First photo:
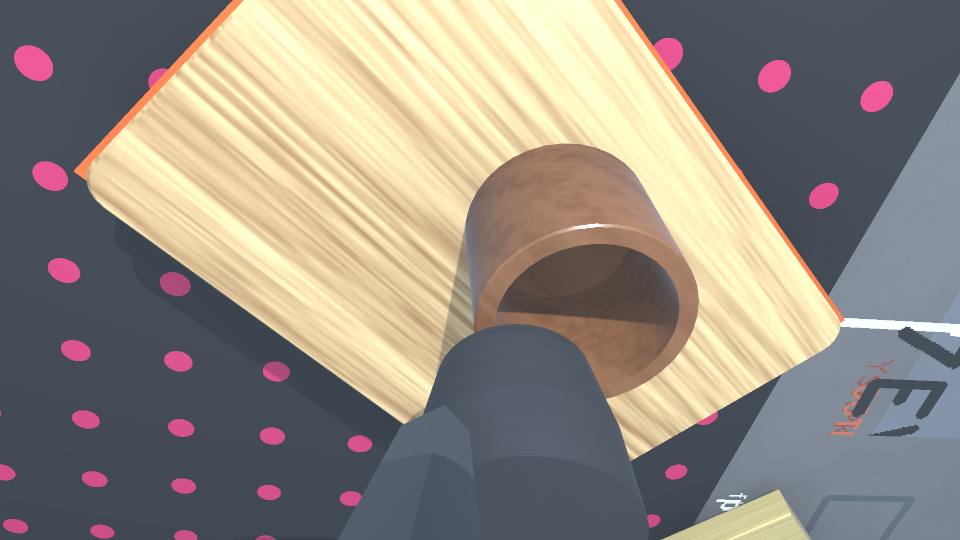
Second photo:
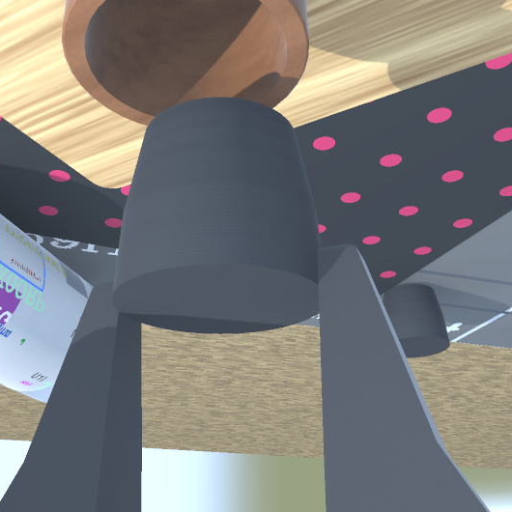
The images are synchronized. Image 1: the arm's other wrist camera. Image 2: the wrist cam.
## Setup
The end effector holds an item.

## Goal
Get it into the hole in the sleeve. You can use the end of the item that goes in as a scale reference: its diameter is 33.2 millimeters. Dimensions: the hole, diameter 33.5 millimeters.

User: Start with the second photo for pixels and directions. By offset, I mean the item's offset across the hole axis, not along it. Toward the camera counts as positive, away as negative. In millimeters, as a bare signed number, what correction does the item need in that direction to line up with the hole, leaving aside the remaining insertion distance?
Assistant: 14.6
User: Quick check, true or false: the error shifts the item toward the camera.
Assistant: False
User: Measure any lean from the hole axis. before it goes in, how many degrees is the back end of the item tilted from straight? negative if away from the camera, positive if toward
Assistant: -3.9°
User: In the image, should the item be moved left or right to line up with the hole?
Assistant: Left
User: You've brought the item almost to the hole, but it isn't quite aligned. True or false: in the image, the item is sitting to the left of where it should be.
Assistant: False
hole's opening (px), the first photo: [587, 323]
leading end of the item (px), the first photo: [514, 384]
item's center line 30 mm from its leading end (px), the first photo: [522, 533]
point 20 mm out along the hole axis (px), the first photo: [612, 402]
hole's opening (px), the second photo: [186, 57]
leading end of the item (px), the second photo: [220, 142]
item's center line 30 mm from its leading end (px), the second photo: [219, 298]
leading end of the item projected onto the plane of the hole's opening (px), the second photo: [220, 115]
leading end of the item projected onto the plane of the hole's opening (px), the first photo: [510, 360]
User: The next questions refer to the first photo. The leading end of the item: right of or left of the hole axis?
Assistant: left
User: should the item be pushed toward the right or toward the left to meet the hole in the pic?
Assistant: toward the right
